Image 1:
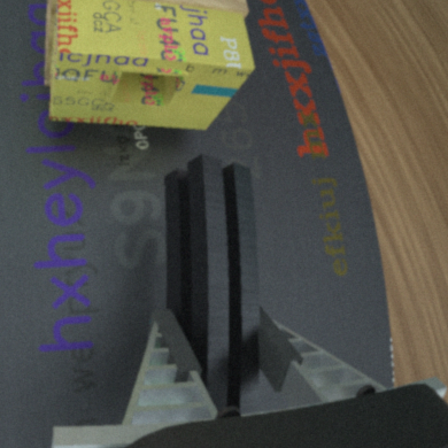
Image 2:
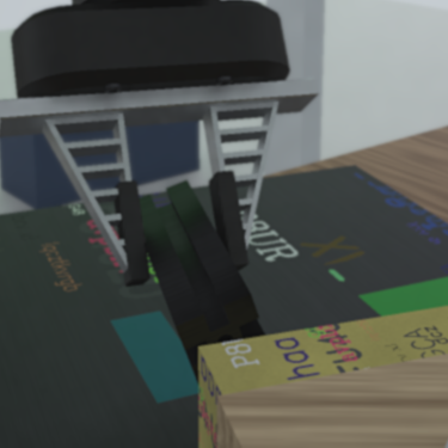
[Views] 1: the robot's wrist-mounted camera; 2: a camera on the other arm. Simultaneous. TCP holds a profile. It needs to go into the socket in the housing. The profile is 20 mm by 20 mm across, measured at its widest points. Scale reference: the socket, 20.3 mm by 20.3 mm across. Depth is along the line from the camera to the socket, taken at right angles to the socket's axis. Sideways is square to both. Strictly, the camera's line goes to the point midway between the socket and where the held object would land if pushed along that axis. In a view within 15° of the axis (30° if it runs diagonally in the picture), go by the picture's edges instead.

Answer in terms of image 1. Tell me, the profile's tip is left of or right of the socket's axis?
right
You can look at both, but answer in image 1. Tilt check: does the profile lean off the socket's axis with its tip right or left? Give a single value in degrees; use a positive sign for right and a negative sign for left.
1
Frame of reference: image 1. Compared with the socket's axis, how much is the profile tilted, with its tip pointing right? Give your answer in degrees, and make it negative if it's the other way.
1
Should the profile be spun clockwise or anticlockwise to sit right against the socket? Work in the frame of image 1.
anticlockwise
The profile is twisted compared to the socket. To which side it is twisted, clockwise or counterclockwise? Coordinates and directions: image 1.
Clockwise
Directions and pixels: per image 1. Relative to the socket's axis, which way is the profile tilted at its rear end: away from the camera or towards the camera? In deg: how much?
3° towards
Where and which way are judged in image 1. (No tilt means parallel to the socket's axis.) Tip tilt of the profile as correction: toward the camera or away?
As correction, the tip should be tilted 3° toward the camera.
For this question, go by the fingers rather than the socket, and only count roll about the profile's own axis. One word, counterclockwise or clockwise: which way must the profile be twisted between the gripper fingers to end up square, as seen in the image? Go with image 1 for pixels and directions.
counterclockwise
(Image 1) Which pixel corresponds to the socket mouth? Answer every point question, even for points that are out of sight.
[146, 89]
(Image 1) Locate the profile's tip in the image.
[206, 171]
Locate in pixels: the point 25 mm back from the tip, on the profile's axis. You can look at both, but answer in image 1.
[211, 249]
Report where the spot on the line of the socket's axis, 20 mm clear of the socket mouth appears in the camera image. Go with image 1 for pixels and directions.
[150, 145]
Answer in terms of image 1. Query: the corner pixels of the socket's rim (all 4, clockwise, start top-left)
[122, 71], [184, 76], [167, 106], [111, 102]
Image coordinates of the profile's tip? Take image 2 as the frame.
[225, 342]
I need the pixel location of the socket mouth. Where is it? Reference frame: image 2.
[335, 386]
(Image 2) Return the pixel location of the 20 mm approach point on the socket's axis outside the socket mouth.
[305, 344]
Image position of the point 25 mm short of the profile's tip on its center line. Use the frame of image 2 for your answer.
[203, 294]
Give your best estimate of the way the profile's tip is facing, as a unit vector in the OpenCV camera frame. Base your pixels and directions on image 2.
[0.33, 0.29, -0.90]
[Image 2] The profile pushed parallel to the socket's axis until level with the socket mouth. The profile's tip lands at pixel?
[258, 401]
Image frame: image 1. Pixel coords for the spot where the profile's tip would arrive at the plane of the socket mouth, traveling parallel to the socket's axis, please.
[198, 94]
